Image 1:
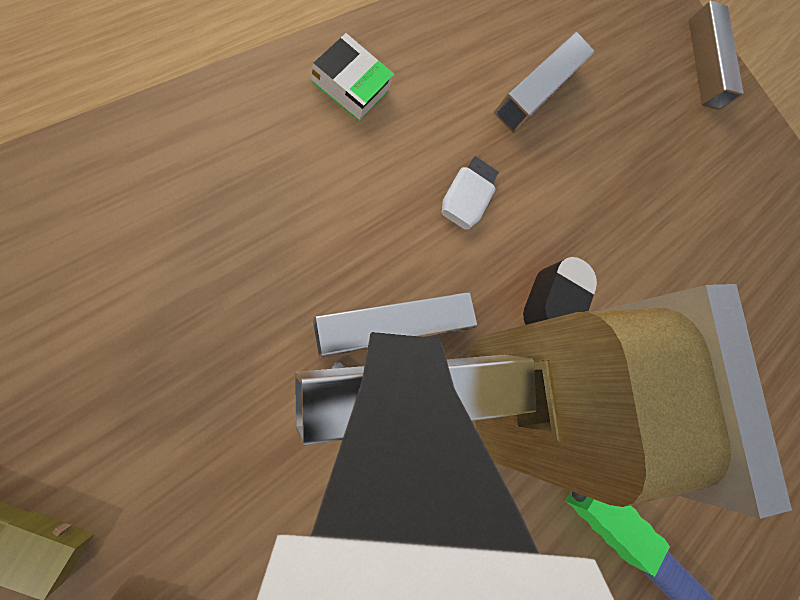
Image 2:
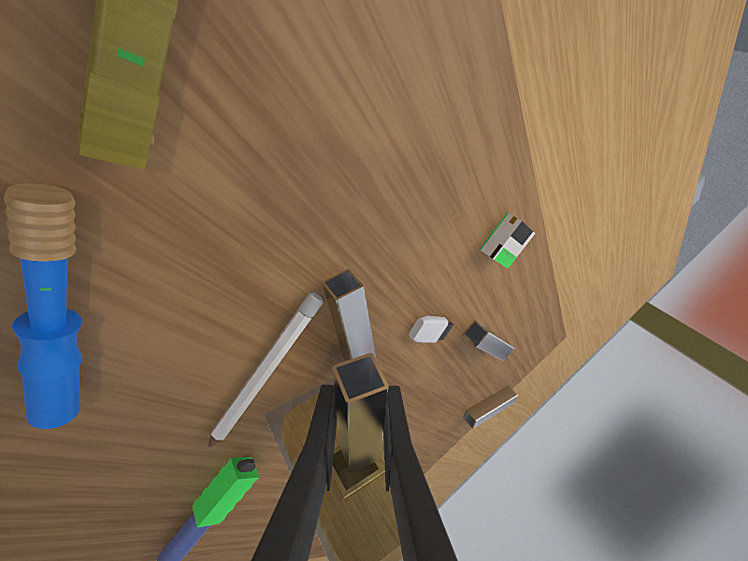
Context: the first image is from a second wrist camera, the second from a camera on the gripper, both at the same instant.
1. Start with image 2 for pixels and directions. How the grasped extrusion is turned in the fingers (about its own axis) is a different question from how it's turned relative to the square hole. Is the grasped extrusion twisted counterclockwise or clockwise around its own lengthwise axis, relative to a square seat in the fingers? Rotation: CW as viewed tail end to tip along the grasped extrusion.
Counterclockwise

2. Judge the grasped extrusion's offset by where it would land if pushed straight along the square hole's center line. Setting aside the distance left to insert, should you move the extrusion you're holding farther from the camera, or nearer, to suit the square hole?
Nearer

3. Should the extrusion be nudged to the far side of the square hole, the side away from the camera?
No

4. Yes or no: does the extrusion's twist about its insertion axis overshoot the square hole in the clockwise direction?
Yes

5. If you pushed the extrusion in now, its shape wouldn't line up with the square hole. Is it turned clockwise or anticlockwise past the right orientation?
It's turned clockwise past it.

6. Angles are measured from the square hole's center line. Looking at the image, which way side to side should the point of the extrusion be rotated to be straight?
Right

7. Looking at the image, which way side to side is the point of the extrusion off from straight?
Left

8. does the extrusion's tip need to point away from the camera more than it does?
no

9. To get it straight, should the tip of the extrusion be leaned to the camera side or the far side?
Lean it 4° to the camera side.
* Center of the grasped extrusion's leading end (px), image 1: [518, 381]
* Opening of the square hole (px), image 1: [529, 399]
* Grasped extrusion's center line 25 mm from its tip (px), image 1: [442, 390]
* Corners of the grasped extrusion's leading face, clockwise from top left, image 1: [502, 354], [533, 358], [536, 412], [504, 402]
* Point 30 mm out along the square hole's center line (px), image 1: [431, 411]
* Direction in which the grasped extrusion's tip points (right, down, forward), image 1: [0.94, -0.02, 0.35]
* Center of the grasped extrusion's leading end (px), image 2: [359, 450]
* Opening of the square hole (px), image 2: [353, 463]
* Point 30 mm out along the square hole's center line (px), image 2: [349, 429]
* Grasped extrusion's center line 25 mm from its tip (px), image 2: [359, 426]
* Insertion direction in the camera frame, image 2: [0.01, 0.75, 0.66]
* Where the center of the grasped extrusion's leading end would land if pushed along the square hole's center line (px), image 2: [359, 451]
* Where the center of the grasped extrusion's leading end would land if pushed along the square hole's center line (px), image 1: [520, 381]
